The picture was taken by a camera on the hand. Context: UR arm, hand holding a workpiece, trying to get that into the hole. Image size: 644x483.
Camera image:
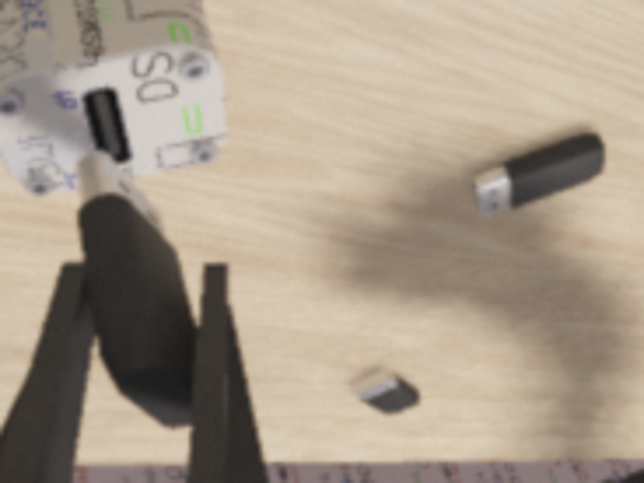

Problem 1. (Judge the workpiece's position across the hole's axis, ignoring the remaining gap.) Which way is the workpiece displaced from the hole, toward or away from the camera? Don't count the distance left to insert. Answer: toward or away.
away
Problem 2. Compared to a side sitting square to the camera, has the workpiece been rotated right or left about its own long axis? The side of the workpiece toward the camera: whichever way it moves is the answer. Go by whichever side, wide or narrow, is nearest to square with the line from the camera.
Left
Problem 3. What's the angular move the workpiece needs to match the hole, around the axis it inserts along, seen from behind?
22 degrees clockwise
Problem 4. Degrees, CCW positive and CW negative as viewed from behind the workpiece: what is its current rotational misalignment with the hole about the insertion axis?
22°
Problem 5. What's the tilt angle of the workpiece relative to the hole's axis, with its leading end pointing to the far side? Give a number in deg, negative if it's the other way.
9
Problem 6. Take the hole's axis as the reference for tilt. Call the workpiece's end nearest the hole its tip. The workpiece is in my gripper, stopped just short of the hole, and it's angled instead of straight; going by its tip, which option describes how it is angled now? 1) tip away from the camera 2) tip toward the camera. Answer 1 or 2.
1
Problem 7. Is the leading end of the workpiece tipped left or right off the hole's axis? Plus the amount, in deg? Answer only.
1° left
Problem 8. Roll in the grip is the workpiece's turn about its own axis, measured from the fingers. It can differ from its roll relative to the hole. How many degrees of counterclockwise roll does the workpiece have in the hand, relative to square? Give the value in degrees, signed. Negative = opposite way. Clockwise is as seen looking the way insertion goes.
26
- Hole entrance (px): (108, 128)
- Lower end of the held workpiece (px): (119, 191)
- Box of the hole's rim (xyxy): [78, 84, 134, 168]
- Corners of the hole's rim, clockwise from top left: (78, 91), (116, 84), (134, 162), (100, 168)
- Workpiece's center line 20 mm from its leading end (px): (135, 268)
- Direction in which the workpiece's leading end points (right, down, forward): [-0.24, -0.71, 0.66]
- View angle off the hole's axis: 48°
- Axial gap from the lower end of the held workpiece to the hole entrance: 13.2 mm
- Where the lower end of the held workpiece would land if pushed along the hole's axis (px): (109, 139)
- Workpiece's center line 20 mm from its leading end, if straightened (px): (134, 278)
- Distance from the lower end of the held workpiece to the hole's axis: 3.2 mm
